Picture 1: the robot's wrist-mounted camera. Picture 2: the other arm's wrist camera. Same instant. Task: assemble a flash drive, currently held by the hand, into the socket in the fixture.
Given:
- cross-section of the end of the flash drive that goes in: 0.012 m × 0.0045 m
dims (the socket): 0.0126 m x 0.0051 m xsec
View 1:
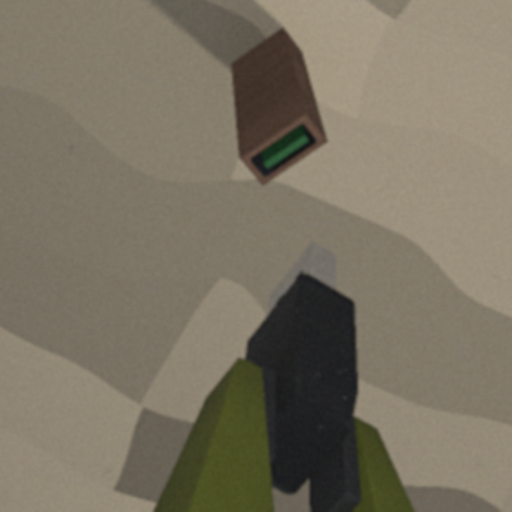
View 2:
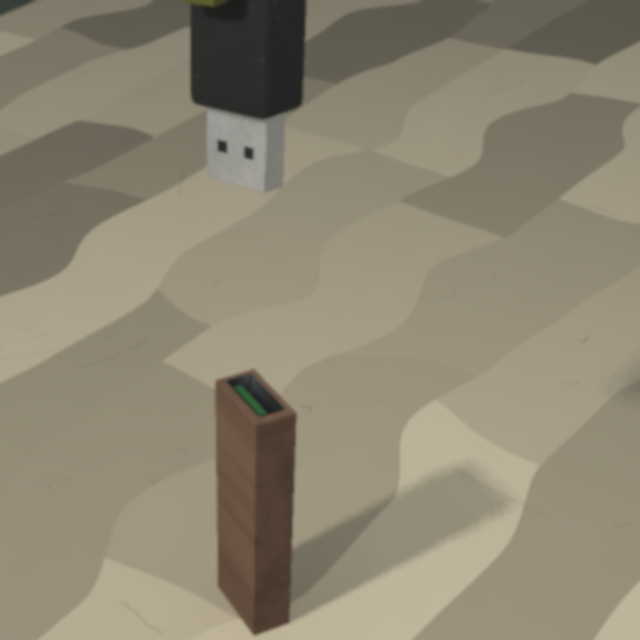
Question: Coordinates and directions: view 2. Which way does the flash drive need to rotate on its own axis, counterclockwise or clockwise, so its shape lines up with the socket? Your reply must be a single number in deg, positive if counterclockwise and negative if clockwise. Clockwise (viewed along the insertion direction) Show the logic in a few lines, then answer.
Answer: Across its tip, its midline runs from (215, 174) to (274, 190)
Matched to the socket, that would run from (227, 171) to (263, 193)
So it's rolled about 21° counterclockwise
Answer: -21

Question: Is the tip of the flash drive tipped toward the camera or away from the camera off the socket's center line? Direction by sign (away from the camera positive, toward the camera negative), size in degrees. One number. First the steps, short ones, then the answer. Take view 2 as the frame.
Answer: If it were straight, the flash drive would be seen about 64° from end-on
It's seen about 71° from end-on
Its back end leans 71 - 64 = 7° away from the camera, so its tip points toward the camera
Answer: -7

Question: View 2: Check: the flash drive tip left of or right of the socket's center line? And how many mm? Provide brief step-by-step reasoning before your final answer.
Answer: Tip at (244, 182), socket at (255, 394)
Gap along the axis ≈ 39.9 mm
Pushed straight in, it lands at (244, 393)
Its miss has a component of 11.0 px left
Scale that way ≈ 5.78 px/mm
Offset = 11.0 / 5.78 = 1.9 mm
Answer: Left, 1.9 mm
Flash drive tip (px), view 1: (302, 275)
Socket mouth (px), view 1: (283, 150)
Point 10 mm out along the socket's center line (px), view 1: (287, 174)
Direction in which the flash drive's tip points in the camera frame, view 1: [0.05, -0.37, 0.93]
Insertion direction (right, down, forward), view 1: [-0.07, -0.36, 0.93]
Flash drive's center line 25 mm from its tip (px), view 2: (247, 15)
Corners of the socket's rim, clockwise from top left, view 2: (225, 380), (251, 372), (285, 409), (259, 417)
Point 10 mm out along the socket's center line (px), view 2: (255, 346)
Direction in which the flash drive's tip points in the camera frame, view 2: [0.04, 0.86, 0.51]
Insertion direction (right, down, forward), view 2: [0.07, 0.79, 0.61]
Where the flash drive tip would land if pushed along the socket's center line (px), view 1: (282, 159)
